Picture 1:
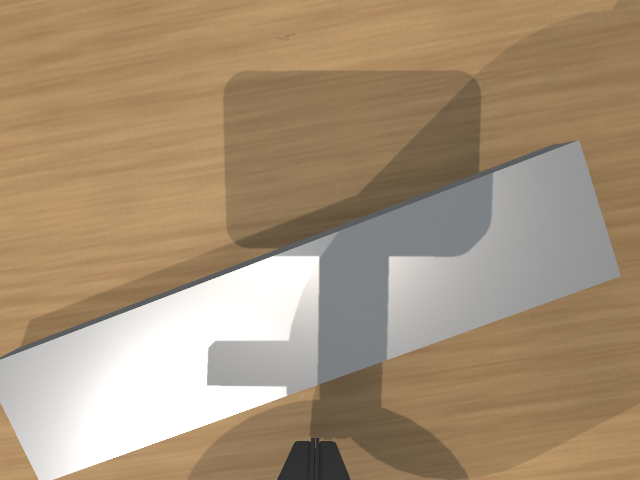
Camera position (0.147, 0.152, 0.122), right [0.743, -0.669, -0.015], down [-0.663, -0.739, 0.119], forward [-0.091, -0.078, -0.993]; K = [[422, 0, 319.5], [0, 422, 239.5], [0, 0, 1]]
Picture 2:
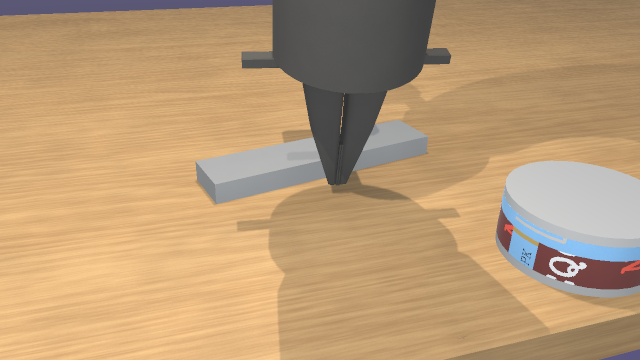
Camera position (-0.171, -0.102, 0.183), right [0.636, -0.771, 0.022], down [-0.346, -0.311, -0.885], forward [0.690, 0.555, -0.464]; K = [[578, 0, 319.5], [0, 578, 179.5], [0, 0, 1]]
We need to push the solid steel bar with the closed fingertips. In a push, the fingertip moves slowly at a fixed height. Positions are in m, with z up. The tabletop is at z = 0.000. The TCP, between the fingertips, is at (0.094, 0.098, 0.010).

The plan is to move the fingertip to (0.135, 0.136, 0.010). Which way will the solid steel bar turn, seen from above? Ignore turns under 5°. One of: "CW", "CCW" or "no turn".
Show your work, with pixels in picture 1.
The push goes from (315, 454) to (333, 260).
In picture 1, it goes mostly up.
The center of mass is at (295, 314).
The push's line passes right of the center of mass.
Pushing up, right of the center of mass, turns it counterclockwise.
Answer: CCW
